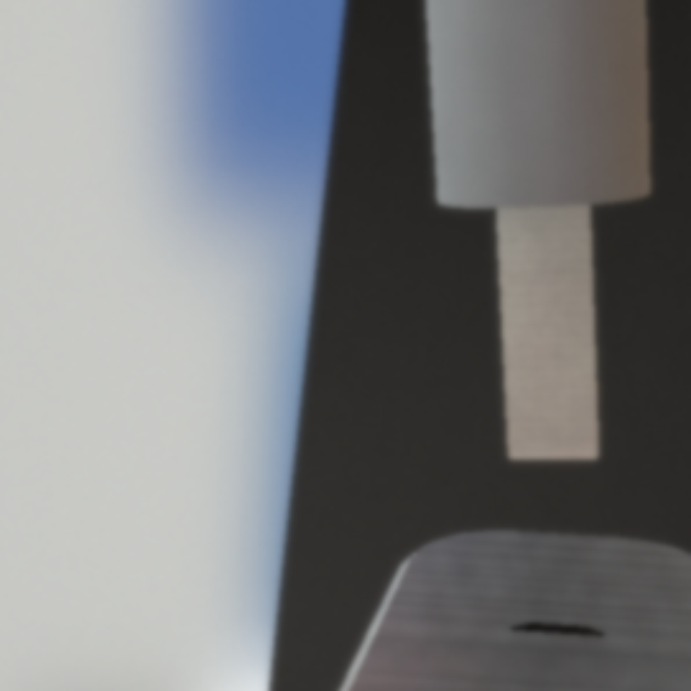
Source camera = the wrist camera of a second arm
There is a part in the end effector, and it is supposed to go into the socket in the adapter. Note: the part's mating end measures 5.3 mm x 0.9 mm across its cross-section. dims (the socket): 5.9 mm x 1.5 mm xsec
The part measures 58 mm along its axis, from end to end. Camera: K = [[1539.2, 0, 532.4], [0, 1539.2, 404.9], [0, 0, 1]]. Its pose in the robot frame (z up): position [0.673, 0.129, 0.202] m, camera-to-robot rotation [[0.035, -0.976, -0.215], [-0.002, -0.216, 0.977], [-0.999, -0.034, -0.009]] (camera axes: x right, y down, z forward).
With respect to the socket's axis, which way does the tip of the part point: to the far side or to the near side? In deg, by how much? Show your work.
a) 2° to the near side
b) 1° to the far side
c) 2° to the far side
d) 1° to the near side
Tip at [554, 457]
20 mm back along its center line: [540, 112]
If it were straight, that would be at [566, 113]
The difference has a component of 1.1 px to the far side
At about 1.66 px/mm, that's 1.1 / 1.66 = 0.7 mm
Its rear end leans asin(0.7 / 20) = 2° that way, so its tip points to the near side
So: a
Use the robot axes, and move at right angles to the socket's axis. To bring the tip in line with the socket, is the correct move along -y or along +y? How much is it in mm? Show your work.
Move right ≈ 0.7 mm, along [0.00, -0.03, -1.00]
Move to the far side ≈ 1.7 mm, along [0.06, 1.00, -0.03]
y: 0.7 × -0.03 + 1.7 × 1.0 = 1.7 mm
So: 1.7 mm +y
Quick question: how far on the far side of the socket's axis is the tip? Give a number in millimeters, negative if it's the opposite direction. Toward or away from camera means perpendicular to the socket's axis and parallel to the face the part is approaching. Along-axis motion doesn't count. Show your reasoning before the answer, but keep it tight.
Tip at [554, 457], socket at [558, 628]
Gap along the axis ≈ 11.7 mm
Pushed straight in, it lands at [547, 639]
Its miss has a component of 11.2 px to the near side
Scale that way ≈ 6.76 px/mm
Offset = 11.2 / 6.76 = 1.7 mm
So: -1.7
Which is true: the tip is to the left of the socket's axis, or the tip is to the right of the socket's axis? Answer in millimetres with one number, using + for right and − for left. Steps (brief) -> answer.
Tip at [554, 457], socket at [558, 628]
Gap along the axis ≈ 11.7 mm
Pushed straight in, it lands at [547, 639]
Its miss has a component of 10.6 px left
Scale that way ≈ 16.23 px/mm
Offset = 10.6 / 16.23 = 0.7 mm
So: -0.7
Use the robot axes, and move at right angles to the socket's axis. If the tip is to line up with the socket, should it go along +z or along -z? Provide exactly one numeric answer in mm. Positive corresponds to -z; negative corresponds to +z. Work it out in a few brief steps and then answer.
Move right ≈ 0.7 mm, along [0.00, -0.03, -1.00]
Move to the far side ≈ 1.7 mm, along [0.06, 1.00, -0.03]
z: 0.7 × -1.0 + 1.7 × -0.03 = -0.8 mm
So: 0.8
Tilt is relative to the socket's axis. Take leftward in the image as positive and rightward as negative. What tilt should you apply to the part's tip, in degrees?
4°
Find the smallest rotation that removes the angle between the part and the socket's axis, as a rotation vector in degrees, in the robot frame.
[0, 4, -2]
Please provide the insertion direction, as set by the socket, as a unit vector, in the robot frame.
[-1.00, 0.06, 0.00]
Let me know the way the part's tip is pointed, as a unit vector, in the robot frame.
[-1.00, 0.02, -0.08]
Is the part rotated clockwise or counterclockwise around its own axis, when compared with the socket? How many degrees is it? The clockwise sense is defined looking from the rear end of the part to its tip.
0°
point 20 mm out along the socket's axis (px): [570, 314]
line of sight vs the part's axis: 74°
